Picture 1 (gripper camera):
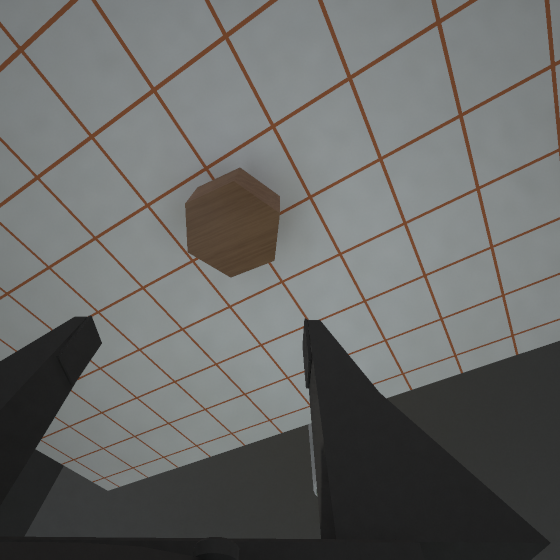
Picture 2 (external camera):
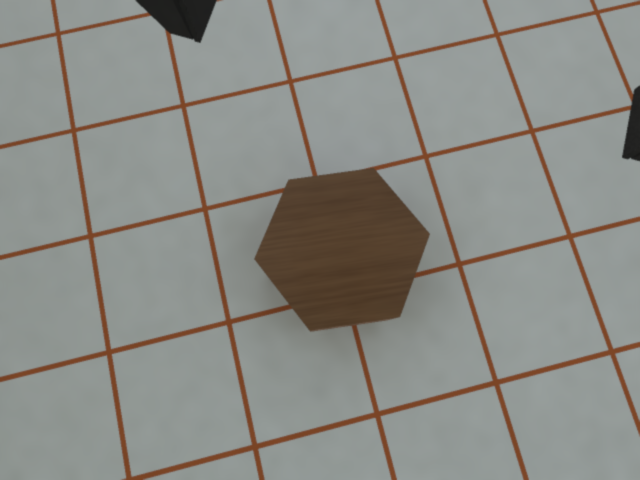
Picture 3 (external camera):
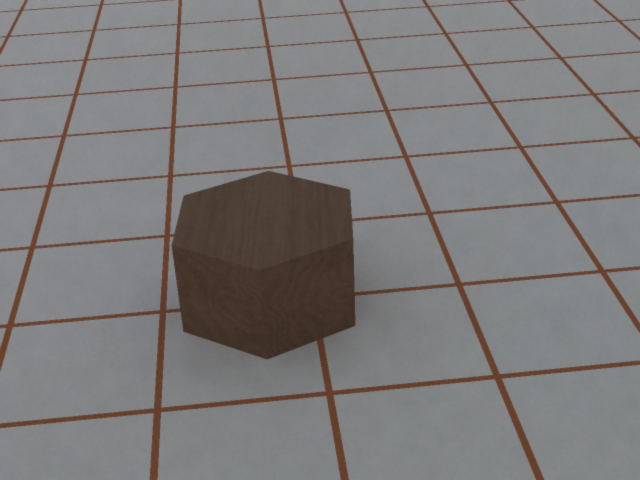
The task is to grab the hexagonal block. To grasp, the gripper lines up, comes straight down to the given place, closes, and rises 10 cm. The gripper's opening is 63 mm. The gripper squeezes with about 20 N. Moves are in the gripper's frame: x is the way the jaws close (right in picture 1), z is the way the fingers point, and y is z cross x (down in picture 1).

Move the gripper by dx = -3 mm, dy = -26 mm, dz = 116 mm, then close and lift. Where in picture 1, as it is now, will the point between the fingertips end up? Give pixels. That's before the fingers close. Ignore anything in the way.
[233, 160]

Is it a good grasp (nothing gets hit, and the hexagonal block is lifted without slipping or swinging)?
No

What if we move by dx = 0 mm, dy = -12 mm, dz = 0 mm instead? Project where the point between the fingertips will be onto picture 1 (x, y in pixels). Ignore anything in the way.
[195, 297]

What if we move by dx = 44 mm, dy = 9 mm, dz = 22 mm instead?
[332, 312]

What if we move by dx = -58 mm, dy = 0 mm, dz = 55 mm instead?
[98, 247]

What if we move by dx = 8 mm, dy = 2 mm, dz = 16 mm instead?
[233, 305]

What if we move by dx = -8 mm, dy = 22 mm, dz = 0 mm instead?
[184, 378]

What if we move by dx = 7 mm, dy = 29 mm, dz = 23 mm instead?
[237, 347]

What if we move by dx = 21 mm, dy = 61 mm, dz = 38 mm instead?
[270, 372]
